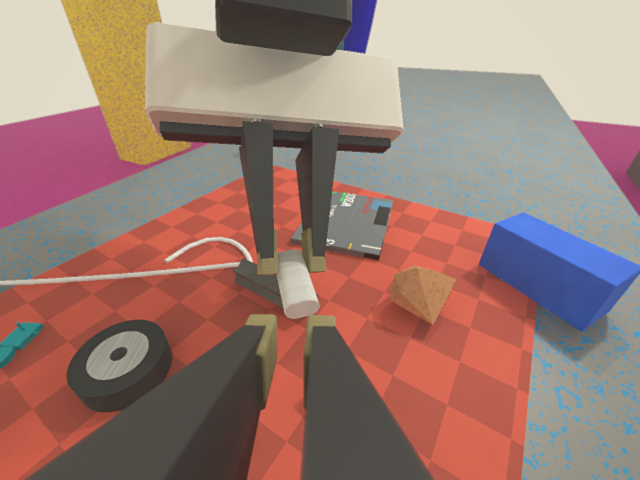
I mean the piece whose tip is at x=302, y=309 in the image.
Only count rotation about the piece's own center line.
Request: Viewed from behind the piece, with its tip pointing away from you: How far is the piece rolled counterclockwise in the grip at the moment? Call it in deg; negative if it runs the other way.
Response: -12

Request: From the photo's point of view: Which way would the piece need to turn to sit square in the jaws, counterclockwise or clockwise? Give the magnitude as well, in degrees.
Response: Clockwise, 12°

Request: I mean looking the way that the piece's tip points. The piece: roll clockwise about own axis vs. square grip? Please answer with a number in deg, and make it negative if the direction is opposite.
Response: 12

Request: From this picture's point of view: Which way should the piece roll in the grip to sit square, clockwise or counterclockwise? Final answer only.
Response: Clockwise
